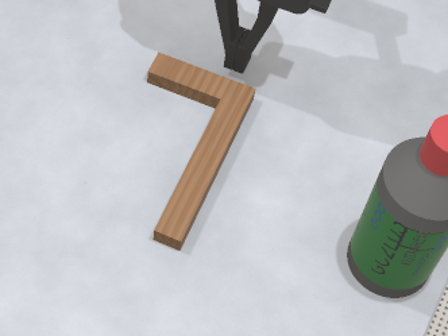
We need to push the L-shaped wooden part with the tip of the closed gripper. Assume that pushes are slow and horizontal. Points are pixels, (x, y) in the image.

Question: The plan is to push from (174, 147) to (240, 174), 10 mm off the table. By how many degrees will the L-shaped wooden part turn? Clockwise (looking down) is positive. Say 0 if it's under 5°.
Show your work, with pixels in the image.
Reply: In the image, it goes mostly right.
The center of mass is at (200, 136).
The push's line passes below the center of mass.
Pushing right, below the center of mass, turns it counterclockwise.
Answer: -23
